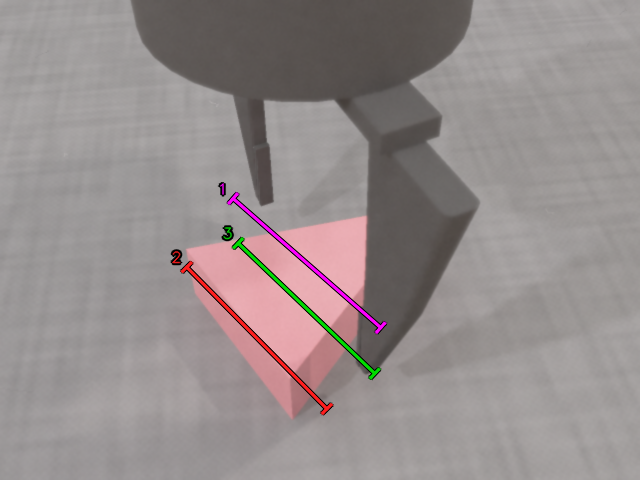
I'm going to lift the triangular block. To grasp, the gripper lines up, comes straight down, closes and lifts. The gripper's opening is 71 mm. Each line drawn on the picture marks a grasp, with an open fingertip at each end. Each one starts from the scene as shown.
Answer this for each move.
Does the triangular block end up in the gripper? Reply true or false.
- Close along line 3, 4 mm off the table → true
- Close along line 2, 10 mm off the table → true
